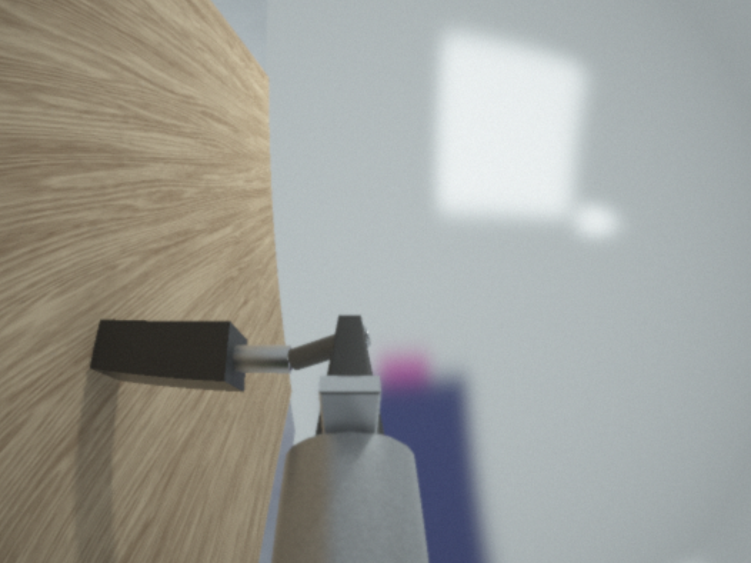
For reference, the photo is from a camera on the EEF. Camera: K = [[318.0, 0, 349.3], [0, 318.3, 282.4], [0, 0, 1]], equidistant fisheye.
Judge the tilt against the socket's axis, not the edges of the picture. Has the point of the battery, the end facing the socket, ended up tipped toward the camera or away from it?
Away from it

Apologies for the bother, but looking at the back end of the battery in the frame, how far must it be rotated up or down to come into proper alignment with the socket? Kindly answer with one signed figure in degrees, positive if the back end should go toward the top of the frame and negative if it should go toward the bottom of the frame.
-16°

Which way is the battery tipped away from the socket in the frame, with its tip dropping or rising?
dropping

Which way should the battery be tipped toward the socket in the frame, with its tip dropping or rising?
rising
